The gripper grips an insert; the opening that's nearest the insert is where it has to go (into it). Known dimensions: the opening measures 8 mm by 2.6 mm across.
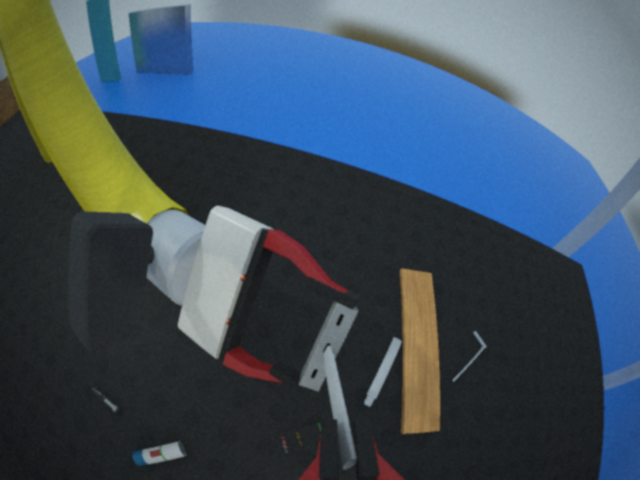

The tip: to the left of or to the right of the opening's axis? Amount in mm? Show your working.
Tip at x=327, y=350, opening at x=326, y=348
Gap along the axis ≈ 1.0 mm
Pushed straight in, it lands at x=327, y=349
Its miss has a component of 0.6 px right
Scale that way ≈ 1.68 px/mm
Offset = 0.6 / 1.68 = 0.4 mm
So: right, 0.4 mm
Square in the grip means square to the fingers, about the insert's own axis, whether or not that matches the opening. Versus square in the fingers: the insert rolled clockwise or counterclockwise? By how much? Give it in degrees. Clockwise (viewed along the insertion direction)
clockwise, 25°
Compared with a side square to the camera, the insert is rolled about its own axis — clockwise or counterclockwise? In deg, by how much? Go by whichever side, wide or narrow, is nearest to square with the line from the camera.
clockwise, 31°
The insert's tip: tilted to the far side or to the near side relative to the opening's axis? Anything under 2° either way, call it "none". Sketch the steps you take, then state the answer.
If it were straight, the insert would be seen about 28° from end-on
It's seen about 40° from end-on
Its back end leans 40 - 28 = 12° to the far side, so its tip points to the near side
So: near side
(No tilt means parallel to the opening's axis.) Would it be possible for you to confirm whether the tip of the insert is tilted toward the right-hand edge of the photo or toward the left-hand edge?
It is tilted toward the left-hand edge.
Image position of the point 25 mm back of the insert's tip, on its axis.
x=332, y=379
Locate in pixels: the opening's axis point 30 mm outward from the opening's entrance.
x=325, y=375
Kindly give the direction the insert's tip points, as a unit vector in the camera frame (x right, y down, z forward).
[-0.09, -0.27, 0.96]
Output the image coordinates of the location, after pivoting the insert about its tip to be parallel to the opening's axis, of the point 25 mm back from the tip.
x=326, y=372
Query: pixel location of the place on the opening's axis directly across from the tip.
x=326, y=349
